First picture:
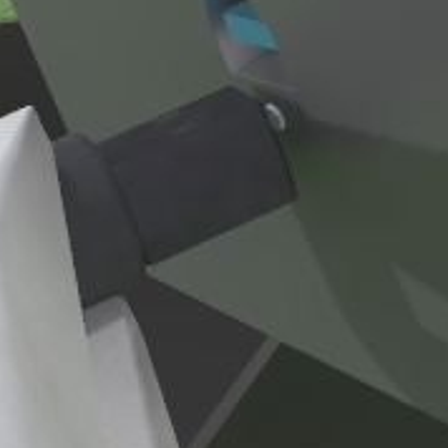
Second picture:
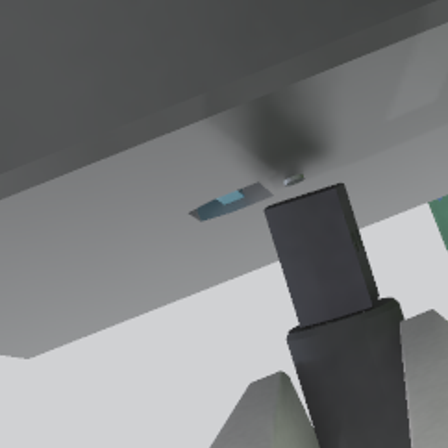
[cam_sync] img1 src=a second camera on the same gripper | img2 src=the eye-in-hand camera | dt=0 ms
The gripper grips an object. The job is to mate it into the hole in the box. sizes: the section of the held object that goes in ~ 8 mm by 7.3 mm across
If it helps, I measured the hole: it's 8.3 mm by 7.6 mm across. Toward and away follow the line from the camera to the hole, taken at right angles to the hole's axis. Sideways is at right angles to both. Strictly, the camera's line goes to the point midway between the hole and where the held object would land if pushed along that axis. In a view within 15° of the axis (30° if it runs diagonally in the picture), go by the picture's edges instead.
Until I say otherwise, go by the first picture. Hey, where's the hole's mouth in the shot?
(243, 37)
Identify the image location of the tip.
(263, 137)
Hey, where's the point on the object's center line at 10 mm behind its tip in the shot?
(138, 193)
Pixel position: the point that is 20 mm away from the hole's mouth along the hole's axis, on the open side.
(18, 180)
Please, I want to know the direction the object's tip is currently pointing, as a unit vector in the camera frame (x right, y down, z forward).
[0.91, -0.37, 0.18]
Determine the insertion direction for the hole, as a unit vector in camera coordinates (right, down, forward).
[0.82, -0.45, 0.37]
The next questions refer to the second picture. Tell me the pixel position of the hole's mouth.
(230, 203)
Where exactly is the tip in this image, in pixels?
(303, 194)
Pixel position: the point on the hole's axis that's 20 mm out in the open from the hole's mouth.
(299, 400)
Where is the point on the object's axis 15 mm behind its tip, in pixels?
(350, 344)
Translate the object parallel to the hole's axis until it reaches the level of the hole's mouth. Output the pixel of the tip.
(296, 175)
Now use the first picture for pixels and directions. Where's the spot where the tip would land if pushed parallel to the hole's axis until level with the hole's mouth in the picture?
(284, 123)
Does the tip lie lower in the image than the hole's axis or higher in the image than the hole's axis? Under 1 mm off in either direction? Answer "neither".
Lower
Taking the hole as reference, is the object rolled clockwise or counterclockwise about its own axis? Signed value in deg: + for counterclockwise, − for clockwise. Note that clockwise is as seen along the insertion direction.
2.8
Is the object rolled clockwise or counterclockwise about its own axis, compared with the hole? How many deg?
2.8° counterclockwise
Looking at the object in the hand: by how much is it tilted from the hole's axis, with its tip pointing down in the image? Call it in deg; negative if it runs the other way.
8.8
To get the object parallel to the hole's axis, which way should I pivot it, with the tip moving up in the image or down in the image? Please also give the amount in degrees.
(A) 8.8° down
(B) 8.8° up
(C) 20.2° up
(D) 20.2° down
B
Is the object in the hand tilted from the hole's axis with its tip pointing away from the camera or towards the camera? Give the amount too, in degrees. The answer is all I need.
9.5° towards
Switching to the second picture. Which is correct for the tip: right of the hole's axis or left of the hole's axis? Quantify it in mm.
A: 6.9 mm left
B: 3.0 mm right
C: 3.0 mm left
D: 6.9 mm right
D
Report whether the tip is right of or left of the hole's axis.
Right
